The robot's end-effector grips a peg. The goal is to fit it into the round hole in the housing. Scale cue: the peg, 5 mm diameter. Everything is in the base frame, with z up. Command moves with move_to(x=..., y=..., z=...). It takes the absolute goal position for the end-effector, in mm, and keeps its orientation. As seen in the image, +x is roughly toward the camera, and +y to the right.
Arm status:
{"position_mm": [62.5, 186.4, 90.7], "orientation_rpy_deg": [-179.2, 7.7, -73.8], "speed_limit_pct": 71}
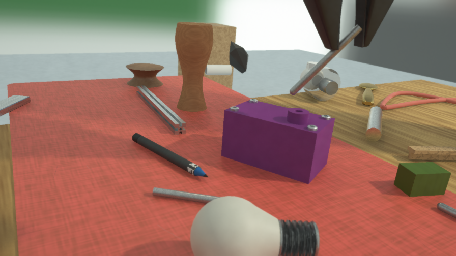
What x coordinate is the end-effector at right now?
62.5
